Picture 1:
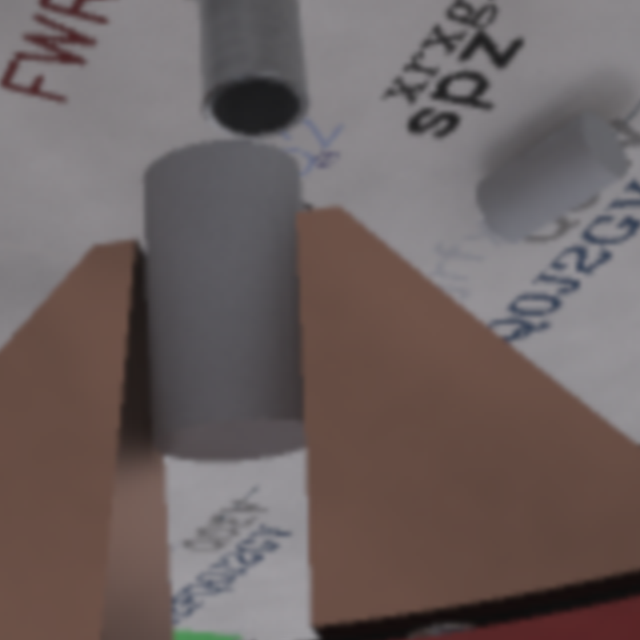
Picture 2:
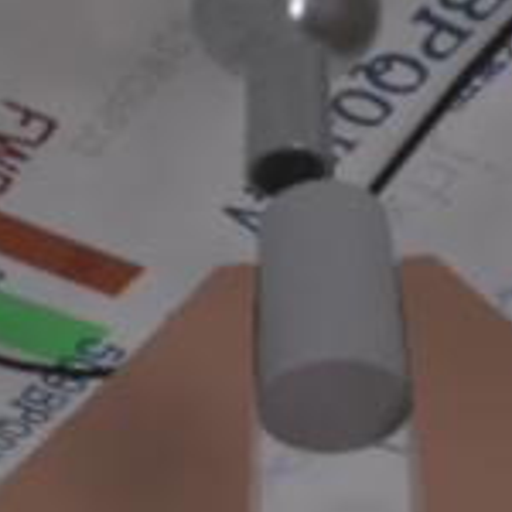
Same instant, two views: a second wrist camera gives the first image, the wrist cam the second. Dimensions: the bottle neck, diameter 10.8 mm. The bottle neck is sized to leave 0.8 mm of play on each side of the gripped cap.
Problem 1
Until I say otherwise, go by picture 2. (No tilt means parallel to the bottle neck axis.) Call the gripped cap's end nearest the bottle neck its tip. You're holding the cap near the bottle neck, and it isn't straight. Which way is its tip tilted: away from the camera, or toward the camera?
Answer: away
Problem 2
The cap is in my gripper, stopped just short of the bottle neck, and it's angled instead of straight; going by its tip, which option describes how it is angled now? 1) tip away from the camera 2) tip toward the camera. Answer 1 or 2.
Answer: 1
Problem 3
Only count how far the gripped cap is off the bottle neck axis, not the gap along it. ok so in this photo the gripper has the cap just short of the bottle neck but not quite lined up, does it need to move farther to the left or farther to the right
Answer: farther to the left
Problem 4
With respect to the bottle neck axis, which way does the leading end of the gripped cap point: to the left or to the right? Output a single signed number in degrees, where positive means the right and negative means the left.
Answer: -0.8
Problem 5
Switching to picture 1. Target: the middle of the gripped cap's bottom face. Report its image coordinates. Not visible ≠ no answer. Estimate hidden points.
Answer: (221, 173)
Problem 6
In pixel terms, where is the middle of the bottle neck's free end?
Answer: (256, 108)
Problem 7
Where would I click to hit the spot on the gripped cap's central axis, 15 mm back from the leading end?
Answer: (230, 317)
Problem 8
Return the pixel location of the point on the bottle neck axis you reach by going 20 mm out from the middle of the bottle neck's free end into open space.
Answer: (267, 276)
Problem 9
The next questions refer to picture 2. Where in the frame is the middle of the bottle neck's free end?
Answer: (289, 174)
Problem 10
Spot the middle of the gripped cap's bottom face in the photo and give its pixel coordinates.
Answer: (323, 227)
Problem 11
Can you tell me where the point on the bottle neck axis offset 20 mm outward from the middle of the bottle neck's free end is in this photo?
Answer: (291, 315)
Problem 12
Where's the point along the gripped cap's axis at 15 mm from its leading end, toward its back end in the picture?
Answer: (329, 321)
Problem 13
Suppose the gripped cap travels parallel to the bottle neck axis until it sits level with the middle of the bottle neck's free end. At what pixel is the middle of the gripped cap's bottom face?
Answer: (321, 176)
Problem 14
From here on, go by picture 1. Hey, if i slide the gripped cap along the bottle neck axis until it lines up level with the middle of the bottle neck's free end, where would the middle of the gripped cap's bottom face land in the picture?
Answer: (218, 112)
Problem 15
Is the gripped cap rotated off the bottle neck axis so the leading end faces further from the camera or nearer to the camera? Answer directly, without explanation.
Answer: nearer
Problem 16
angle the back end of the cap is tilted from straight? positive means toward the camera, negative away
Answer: -10.8°
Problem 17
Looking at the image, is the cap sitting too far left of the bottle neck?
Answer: Yes
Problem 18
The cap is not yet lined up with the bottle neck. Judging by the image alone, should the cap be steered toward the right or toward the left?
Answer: Toward the right
